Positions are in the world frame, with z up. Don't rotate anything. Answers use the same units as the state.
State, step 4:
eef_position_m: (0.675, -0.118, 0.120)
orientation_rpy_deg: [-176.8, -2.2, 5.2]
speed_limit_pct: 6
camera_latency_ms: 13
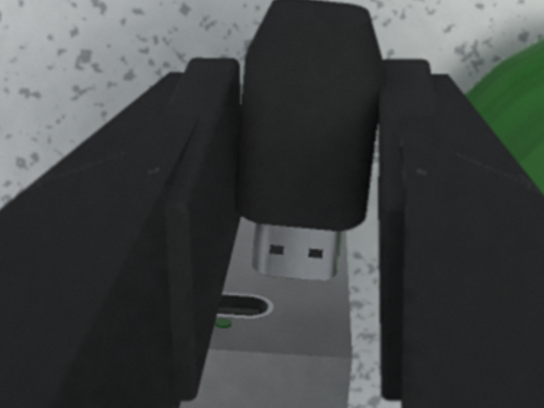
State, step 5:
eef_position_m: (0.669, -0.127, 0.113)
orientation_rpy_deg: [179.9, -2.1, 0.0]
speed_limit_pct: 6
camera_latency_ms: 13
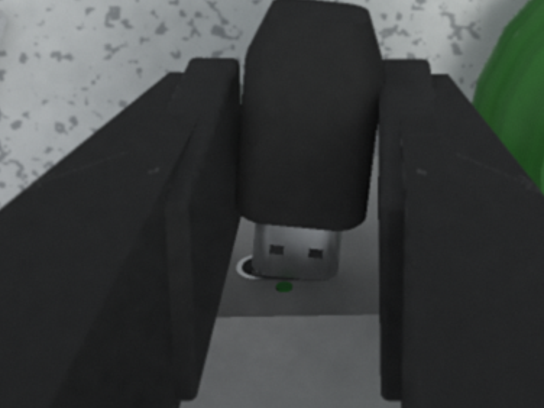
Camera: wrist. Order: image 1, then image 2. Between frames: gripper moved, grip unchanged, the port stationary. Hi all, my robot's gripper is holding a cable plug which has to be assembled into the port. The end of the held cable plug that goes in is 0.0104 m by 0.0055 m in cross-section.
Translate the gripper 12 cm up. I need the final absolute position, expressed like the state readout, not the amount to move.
(0.669, -0.127, 0.233)
